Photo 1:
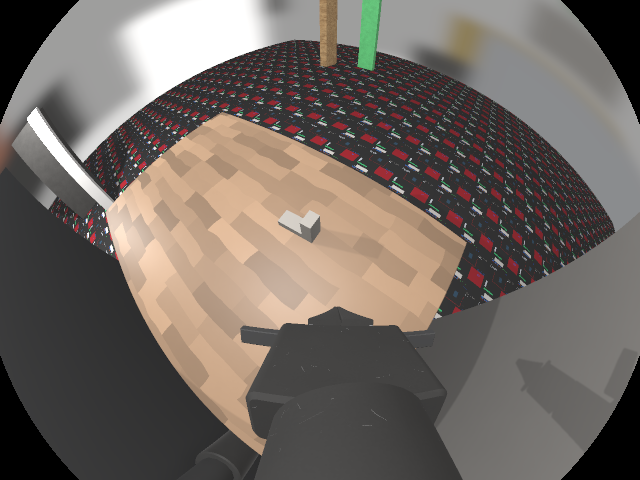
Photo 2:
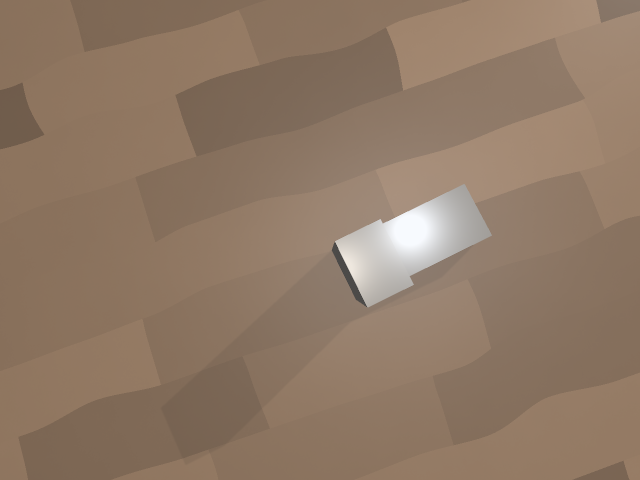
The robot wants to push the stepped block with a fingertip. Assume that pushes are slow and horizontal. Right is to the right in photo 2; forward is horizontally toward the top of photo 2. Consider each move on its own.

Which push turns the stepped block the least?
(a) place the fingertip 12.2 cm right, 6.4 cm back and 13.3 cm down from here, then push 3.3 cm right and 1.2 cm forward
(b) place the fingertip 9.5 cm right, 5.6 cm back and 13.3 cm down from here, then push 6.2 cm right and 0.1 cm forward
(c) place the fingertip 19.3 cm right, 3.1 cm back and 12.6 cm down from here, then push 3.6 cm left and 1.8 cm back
(b)

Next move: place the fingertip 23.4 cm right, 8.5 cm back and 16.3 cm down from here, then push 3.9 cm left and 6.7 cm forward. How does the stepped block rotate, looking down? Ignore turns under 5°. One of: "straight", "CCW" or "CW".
CCW

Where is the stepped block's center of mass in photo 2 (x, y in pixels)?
(393, 251)

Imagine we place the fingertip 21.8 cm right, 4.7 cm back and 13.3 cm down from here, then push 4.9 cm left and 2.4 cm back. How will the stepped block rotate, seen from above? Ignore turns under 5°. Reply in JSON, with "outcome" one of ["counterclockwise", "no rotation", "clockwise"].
{"outcome": "clockwise"}

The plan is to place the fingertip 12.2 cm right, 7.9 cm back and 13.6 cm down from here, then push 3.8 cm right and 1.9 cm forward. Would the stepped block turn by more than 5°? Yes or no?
No

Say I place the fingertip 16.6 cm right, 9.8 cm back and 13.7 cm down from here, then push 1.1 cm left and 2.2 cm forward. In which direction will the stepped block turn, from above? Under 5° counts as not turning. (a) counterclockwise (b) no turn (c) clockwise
c

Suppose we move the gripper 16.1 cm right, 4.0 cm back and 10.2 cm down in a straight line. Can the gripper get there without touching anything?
Yes.

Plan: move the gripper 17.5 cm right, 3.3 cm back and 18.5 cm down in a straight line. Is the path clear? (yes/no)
no

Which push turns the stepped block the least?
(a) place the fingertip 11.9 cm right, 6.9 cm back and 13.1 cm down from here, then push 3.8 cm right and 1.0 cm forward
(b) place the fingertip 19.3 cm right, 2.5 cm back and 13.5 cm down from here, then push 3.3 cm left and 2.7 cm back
(a)
